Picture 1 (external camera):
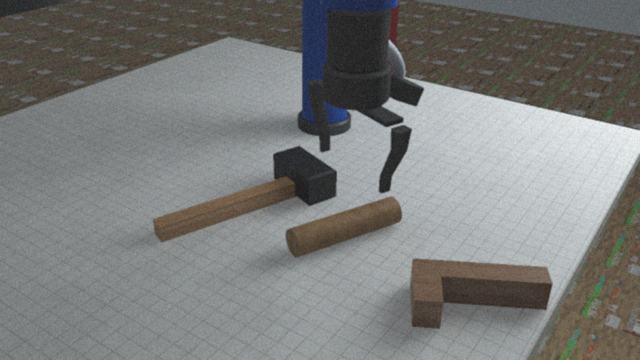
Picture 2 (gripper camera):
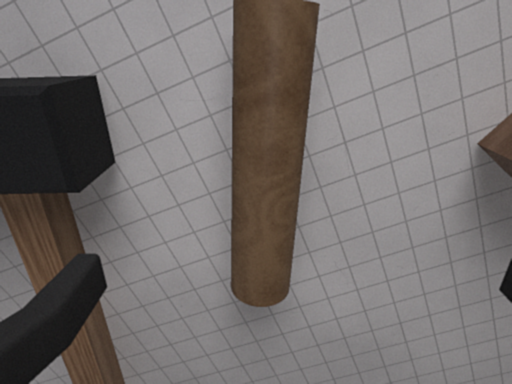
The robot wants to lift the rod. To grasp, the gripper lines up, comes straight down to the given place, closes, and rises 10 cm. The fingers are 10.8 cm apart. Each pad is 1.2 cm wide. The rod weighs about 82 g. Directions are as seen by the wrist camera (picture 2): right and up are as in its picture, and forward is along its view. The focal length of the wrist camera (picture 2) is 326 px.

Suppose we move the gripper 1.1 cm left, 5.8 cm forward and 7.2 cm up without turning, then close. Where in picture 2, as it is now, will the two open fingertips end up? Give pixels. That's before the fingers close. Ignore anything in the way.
(140, 80) and (381, 79)

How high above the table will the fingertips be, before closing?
1.5 cm

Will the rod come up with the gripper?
Yes
